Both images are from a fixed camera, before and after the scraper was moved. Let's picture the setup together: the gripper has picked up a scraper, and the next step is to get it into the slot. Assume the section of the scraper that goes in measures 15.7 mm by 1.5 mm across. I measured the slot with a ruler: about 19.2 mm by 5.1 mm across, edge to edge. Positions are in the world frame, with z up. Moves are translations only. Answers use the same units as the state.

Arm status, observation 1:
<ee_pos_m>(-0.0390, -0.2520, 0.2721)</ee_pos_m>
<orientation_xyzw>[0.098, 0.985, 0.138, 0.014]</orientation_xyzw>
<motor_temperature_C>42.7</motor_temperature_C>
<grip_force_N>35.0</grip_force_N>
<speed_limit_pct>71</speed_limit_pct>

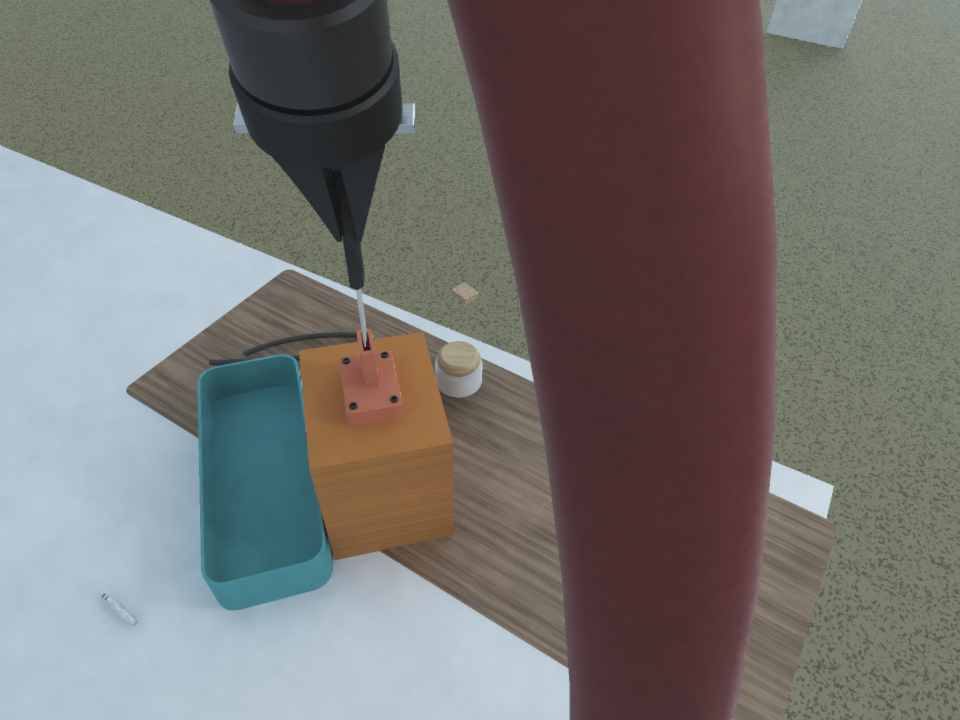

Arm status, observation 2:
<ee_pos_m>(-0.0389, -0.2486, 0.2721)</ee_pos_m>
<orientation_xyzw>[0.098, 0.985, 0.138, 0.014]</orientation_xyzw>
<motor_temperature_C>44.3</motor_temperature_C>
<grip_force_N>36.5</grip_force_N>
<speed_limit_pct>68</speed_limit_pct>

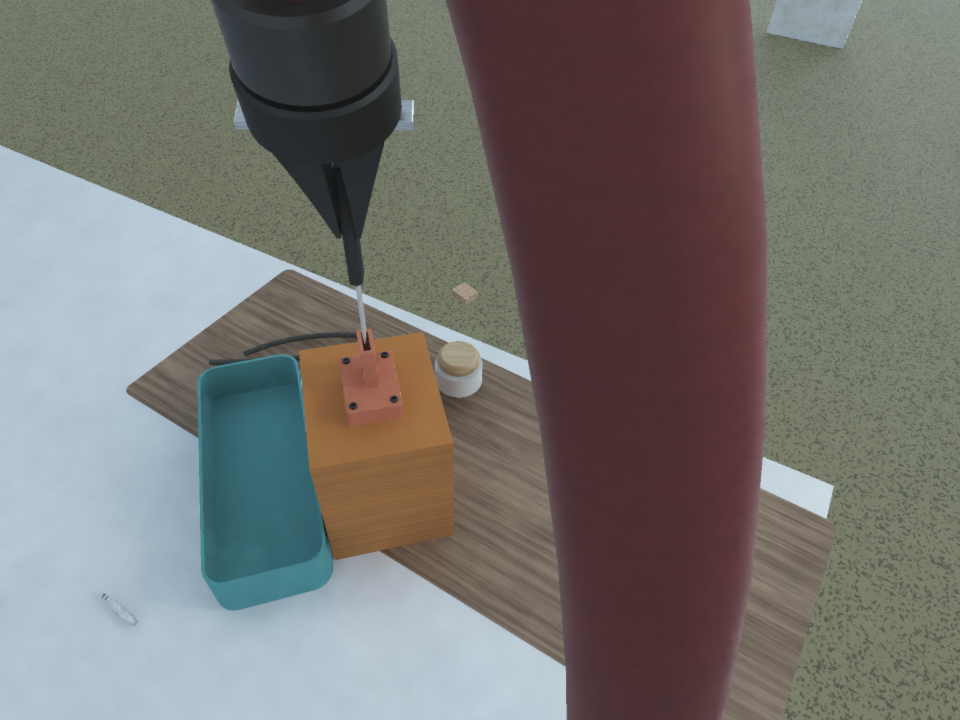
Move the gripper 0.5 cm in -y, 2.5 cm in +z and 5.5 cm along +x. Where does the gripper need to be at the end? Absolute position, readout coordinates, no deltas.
(0.0161, -0.2536, 0.2971)
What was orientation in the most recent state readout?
[0.098, 0.985, 0.138, 0.014]
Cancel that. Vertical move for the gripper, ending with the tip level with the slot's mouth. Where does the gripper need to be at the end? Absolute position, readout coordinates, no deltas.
(-0.0389, -0.2486, 0.2653)
